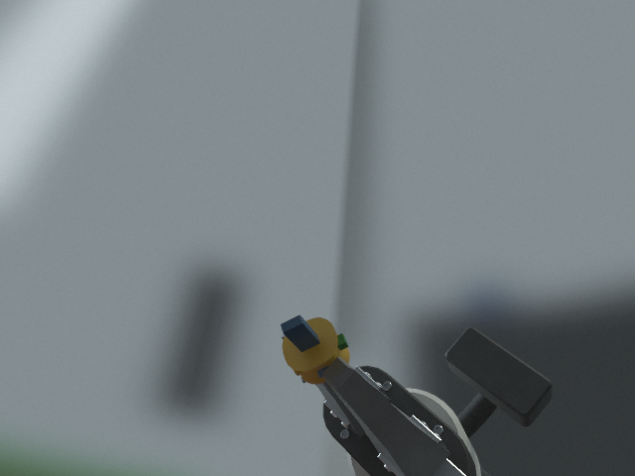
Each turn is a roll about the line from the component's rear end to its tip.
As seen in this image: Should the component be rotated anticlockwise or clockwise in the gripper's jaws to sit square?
anticlockwise
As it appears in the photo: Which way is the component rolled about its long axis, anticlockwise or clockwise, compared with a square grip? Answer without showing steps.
clockwise
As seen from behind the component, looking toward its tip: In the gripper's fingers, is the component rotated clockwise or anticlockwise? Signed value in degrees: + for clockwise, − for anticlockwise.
-25
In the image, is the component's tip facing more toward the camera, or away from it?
toward
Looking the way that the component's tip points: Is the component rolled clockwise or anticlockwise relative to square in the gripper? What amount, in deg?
25° anticlockwise
